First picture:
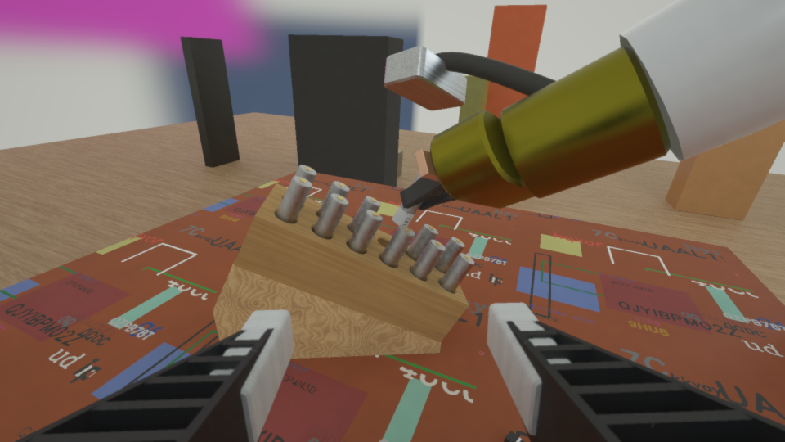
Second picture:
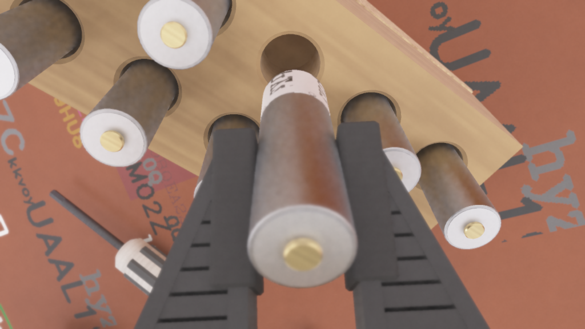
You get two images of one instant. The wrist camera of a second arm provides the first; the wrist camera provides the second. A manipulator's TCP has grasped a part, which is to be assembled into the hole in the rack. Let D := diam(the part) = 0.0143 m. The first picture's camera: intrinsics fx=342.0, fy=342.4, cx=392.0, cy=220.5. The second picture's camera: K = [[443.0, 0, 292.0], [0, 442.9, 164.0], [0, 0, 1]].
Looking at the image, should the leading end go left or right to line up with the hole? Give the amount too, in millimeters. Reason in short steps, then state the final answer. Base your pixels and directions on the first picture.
Leading end at (399, 222), hole at (386, 243)
Gap along the axis ≈ 22.0 mm
Pushed straight in, it lands at (386, 243)
Its miss has a component of 0.8 px right
Scale that way ≈ 1.17 px/mm
Offset = 0.8 / 1.17 = 0.7 mm
=> 0.7 mm left
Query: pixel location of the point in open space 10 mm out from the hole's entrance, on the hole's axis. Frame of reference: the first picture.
(391, 233)
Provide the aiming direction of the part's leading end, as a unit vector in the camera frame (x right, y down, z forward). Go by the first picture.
[-0.48, 0.81, 0.33]
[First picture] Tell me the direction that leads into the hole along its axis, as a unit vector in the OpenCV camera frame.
[-0.49, 0.81, 0.33]
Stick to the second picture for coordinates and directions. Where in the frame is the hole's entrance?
(290, 65)
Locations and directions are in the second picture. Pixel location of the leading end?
(294, 99)
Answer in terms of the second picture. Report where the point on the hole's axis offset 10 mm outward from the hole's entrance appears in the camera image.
(291, 78)
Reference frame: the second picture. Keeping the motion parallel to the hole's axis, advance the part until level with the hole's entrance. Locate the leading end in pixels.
(292, 67)
